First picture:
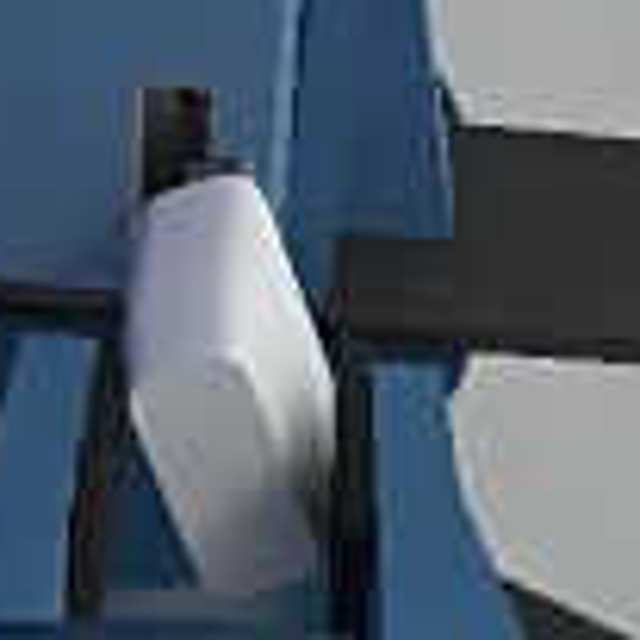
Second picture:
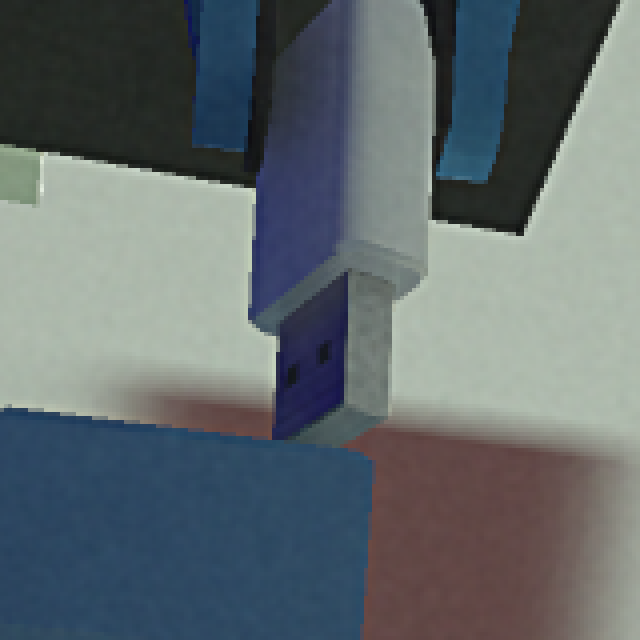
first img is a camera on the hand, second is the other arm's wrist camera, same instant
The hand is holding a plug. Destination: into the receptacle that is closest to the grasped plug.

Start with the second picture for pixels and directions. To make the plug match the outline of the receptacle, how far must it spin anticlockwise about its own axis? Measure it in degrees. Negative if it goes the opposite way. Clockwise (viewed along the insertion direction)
-23
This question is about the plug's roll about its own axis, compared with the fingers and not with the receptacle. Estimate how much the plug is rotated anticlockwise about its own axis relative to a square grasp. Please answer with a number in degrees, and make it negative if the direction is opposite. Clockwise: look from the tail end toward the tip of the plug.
23
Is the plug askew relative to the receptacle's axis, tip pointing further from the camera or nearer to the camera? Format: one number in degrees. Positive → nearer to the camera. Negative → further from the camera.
1
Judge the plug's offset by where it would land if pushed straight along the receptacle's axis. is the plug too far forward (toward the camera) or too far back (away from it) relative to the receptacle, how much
too far forward, 3 mm
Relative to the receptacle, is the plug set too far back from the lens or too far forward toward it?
Too far forward toward the lens, 3 mm.
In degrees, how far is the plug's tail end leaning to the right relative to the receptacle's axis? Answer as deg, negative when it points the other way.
-2
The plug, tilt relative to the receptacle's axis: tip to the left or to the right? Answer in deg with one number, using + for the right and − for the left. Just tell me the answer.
2
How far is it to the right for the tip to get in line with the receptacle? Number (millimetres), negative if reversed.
-6
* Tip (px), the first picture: [243, 231]
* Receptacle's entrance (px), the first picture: [173, 166]
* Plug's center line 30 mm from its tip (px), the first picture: [228, 425]
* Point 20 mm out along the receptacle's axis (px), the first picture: [164, 290]
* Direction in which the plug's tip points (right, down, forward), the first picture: [-0.09, -0.51, 0.86]
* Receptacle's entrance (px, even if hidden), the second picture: [258, 480]
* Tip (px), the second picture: [328, 435]
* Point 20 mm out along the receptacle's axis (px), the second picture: [277, 259]
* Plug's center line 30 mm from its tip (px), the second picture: [343, 111]
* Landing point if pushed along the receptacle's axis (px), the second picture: [325, 476]
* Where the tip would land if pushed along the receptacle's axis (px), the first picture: [243, 210]
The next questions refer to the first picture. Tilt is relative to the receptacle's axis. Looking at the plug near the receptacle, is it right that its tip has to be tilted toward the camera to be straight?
Yes
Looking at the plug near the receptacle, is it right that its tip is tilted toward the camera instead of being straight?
No
